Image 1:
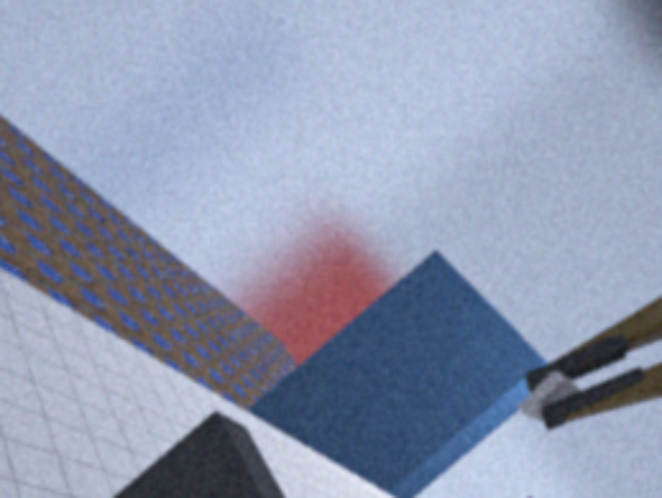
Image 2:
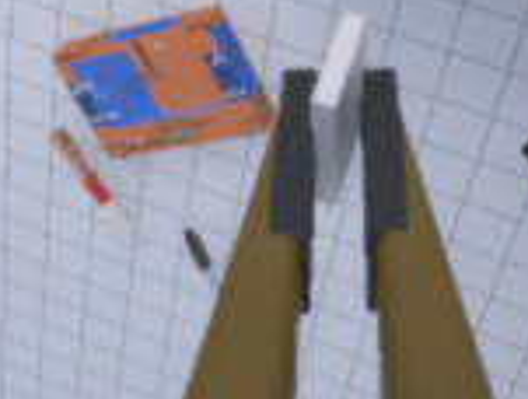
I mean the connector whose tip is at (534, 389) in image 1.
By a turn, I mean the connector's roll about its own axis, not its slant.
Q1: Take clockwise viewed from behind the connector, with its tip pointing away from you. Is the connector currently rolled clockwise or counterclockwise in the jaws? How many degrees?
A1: Clockwise, 17 degrees
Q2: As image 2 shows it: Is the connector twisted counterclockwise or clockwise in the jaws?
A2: Clockwise
